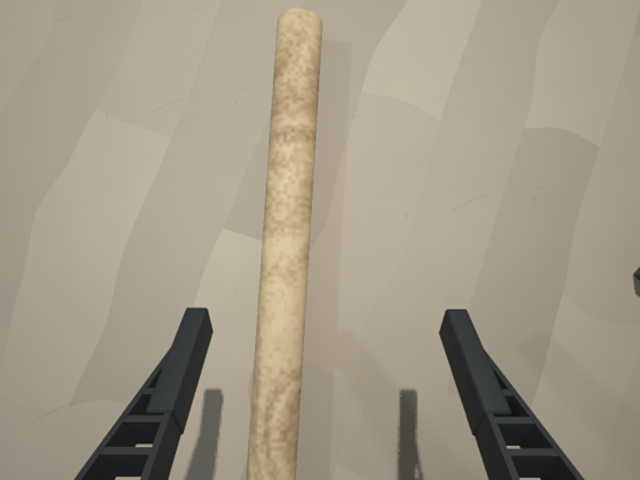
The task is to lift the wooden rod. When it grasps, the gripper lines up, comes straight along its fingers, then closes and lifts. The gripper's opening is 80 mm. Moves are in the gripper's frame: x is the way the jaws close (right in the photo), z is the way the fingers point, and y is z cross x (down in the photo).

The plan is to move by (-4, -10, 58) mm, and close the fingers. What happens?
It's held firmly, and lifts cleanly.

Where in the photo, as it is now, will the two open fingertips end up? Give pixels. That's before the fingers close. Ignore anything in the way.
(228, 207) and (403, 208)

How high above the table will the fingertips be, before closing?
13 mm

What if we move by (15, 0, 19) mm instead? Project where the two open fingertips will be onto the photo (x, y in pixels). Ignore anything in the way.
(261, 282) and (466, 283)

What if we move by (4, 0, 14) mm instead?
(230, 292) and (442, 293)

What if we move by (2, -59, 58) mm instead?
(227, 96) and (437, 98)

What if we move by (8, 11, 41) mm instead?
(254, 267) and (431, 268)

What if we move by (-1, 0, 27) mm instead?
(225, 268) and (422, 269)
